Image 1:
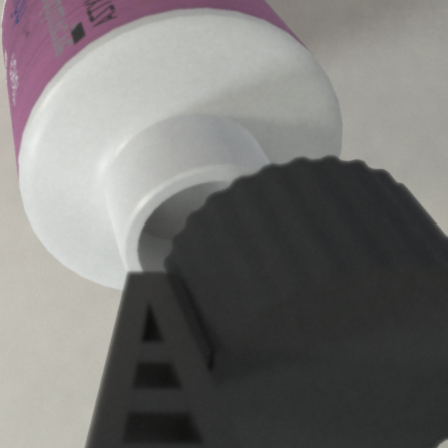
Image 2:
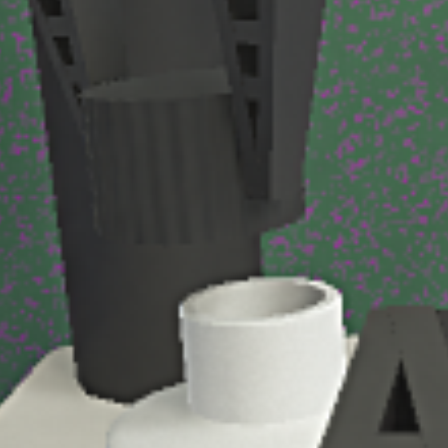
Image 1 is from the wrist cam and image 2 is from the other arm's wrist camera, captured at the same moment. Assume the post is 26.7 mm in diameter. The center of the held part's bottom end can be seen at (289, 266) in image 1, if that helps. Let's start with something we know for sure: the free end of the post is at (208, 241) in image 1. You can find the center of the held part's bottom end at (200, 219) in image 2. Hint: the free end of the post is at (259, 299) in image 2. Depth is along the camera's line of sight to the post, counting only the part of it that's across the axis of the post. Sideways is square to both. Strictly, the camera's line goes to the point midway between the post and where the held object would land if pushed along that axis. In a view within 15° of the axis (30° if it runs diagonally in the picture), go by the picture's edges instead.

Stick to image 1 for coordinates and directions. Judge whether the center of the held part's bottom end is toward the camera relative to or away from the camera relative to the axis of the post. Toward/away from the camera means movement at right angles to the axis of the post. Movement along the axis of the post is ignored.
toward
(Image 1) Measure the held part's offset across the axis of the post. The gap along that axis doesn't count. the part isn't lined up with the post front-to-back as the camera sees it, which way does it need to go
back, away from the camera
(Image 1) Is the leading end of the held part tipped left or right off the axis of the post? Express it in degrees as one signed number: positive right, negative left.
0
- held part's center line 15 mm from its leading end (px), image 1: (330, 341)
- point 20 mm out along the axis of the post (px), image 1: (245, 328)
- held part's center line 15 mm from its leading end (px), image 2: (191, 128)
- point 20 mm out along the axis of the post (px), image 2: (249, 180)
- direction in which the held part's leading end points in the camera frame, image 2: [0.09, 0.96, 0.25]
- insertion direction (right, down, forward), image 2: [0.09, 0.96, 0.25]
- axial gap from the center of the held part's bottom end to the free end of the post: 1.39 cm
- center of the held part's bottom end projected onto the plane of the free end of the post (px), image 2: (207, 300)
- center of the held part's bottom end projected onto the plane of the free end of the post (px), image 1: (259, 210)
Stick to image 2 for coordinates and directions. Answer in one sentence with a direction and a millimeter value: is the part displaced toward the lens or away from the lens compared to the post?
It is displaced 1.7 mm away from the lens.
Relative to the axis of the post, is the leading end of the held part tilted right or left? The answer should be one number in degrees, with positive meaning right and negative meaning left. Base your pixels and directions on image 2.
0
